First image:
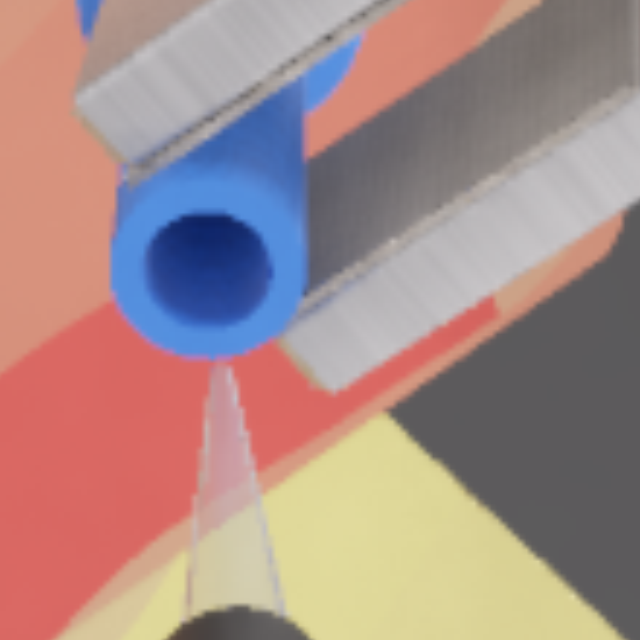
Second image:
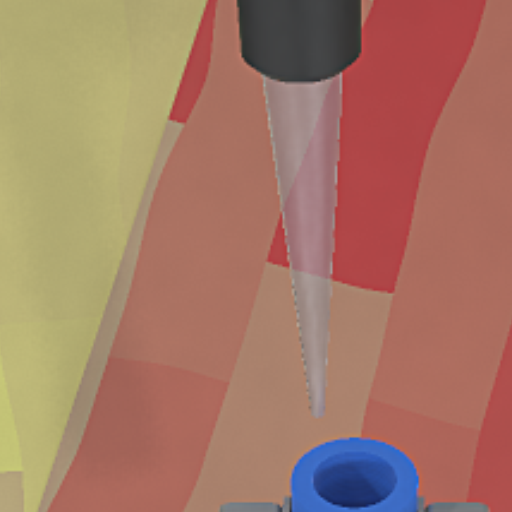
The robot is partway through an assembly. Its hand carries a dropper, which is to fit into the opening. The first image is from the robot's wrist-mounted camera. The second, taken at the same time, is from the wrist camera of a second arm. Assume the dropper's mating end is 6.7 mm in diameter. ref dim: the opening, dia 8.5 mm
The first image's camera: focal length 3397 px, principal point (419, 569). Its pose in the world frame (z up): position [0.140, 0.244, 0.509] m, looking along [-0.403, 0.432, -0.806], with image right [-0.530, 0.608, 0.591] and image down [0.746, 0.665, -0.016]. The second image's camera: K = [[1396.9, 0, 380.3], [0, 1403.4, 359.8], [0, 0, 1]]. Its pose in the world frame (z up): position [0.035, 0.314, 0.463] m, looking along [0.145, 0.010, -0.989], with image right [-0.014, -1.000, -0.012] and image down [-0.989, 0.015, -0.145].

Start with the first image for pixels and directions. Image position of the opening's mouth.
(207, 271)
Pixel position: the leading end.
(221, 372)
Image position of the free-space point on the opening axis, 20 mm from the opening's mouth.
(199, 411)
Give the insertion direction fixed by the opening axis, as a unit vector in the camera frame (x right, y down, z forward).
[-0.03, -0.50, 0.87]
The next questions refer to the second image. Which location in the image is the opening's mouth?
(354, 479)
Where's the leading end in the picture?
(317, 413)
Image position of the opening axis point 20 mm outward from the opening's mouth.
(353, 315)
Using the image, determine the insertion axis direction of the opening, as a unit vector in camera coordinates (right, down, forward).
[-0.01, 0.80, 0.60]
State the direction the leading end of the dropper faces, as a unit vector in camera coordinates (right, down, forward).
[0.01, 0.77, 0.63]
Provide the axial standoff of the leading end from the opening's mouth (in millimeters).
7.2 mm
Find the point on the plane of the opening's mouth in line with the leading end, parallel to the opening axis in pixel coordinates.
(319, 468)
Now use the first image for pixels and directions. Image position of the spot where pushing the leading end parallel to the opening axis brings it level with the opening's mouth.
(223, 324)
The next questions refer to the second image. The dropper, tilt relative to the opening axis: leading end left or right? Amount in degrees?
right, 1 degree
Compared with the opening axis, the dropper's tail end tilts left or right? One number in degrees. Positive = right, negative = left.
-1
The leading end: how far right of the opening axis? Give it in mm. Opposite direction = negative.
-3.6
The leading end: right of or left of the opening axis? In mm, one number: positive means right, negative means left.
-3.6
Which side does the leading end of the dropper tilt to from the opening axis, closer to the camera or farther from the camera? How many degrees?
farther, 2 degrees
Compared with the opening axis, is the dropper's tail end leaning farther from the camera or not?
no
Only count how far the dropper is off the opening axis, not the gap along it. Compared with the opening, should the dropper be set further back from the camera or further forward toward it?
Further forward
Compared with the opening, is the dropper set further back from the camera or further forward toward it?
Further back
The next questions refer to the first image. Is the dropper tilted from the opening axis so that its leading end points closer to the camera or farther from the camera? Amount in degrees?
farther, 1 degree
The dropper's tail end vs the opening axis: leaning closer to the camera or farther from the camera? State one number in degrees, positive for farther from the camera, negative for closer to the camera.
-1
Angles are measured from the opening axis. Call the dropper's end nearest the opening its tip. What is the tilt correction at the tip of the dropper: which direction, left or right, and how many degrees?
Right, 2°
